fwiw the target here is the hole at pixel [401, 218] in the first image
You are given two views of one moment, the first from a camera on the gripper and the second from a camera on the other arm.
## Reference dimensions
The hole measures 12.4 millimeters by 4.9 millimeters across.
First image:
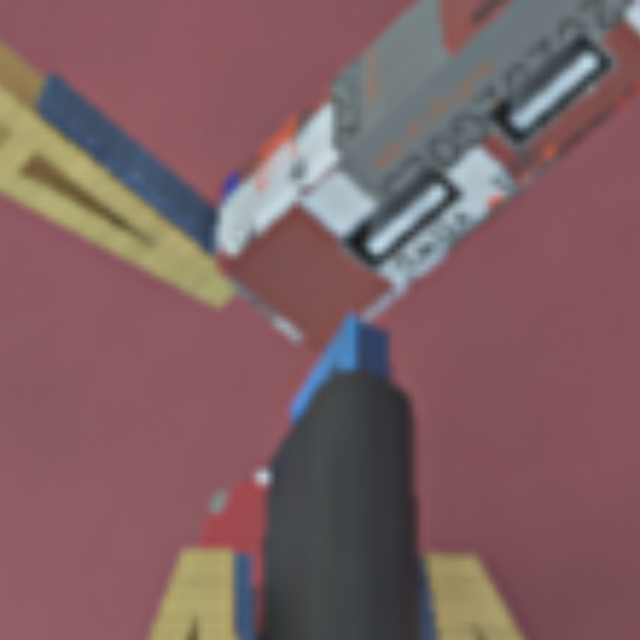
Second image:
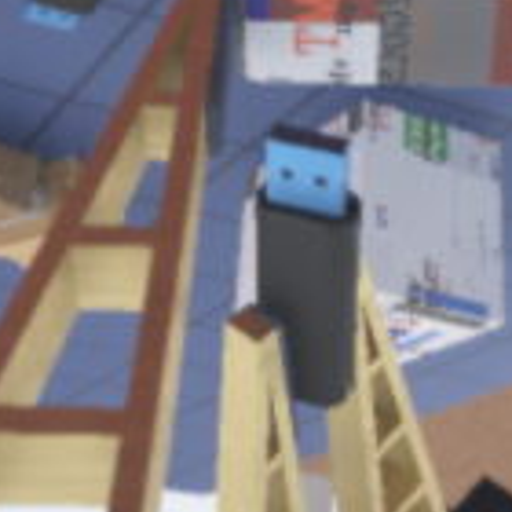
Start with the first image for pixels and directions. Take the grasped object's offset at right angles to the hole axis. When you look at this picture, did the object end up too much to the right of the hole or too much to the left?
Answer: left

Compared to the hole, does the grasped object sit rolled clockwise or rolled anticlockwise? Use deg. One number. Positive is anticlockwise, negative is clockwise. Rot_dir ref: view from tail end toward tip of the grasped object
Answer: 17

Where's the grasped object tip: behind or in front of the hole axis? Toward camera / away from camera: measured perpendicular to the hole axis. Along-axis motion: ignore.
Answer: behind

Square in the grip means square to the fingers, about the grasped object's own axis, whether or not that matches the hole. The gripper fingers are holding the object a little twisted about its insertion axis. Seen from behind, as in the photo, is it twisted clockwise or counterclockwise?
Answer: Clockwise
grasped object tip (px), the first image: (340, 369)
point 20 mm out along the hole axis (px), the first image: (403, 321)
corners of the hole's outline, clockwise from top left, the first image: (340, 241), (429, 163), (463, 194), (374, 271)
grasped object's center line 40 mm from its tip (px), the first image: (337, 633)
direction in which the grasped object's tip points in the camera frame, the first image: [0.06, -0.61, 0.79]
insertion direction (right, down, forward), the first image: [0.07, -0.61, 0.79]
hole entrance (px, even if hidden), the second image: (371, 43)
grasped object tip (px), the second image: (308, 139)
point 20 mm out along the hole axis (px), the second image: (367, 151)
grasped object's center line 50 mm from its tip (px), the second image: (307, 367)
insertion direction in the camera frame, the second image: [0.02, -0.85, -0.52]
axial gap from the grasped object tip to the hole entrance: 18 mm
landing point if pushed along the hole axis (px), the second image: (309, 40)
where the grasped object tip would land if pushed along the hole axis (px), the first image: (342, 274)

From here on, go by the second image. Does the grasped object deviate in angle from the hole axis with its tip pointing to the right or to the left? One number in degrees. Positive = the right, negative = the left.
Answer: 0
